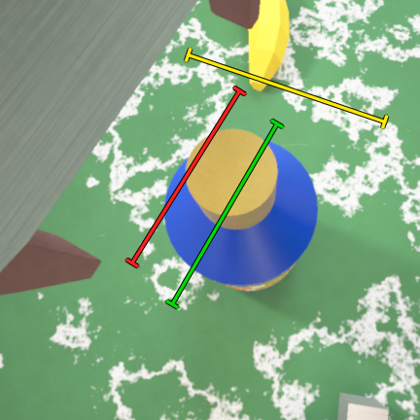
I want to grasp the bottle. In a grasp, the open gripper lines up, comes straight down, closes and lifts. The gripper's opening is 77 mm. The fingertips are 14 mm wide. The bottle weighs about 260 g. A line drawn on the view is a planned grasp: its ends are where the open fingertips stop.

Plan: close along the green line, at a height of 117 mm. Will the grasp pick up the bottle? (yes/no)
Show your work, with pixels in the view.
Open fingertips: [172, 304] and [277, 123]
Way in: clear.
The fingers overlap it by 24 mm from their tips.
Width at the pads: 29 mm
Once gripped, the pads press on it about 20° from head-on.
Weight: about 260 g
Center of mass: [246, 226], 1 mm horizontally from the middle of where it's gripped
The pads can hold that.
Answer: yes
